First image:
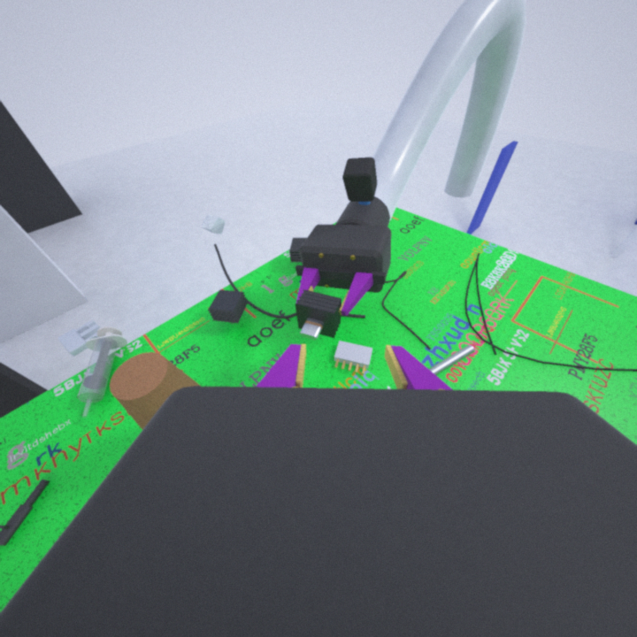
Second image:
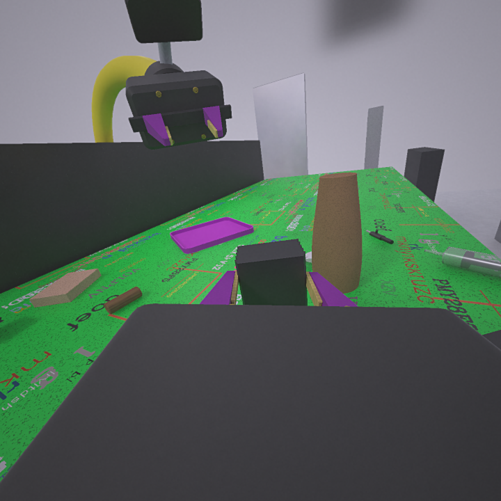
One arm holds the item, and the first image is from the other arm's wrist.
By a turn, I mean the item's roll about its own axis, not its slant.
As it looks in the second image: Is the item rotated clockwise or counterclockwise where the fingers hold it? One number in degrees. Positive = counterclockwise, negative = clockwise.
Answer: 8
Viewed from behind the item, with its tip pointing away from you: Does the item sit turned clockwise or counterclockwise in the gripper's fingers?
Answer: counterclockwise
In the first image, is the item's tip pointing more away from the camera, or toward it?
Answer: toward
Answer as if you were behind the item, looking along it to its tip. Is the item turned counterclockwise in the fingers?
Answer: yes
